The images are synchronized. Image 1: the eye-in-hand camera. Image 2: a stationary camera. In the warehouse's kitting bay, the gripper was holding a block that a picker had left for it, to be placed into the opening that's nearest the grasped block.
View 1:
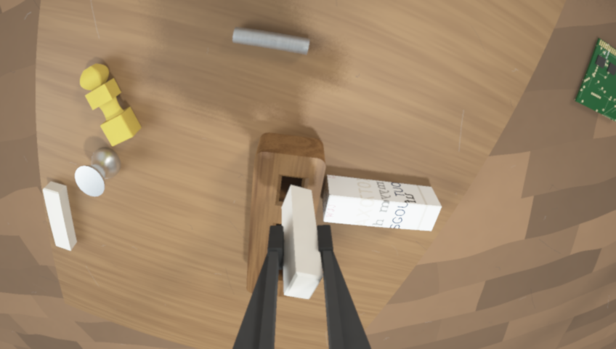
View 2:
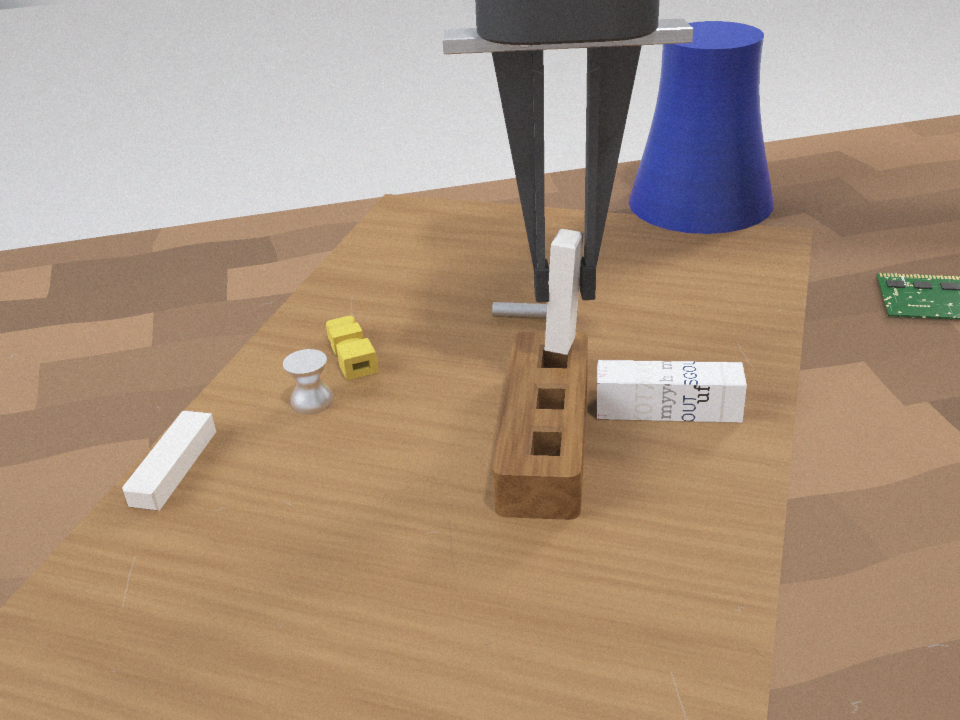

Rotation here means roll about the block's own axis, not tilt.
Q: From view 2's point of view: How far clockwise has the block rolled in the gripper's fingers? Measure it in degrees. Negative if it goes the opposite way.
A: 20.1

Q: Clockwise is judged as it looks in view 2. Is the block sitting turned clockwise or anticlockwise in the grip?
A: Clockwise

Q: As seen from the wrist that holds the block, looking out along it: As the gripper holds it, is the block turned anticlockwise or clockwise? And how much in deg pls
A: 20.1° clockwise

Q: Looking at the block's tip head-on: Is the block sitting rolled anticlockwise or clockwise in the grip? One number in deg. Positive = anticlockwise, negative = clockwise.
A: 20.1
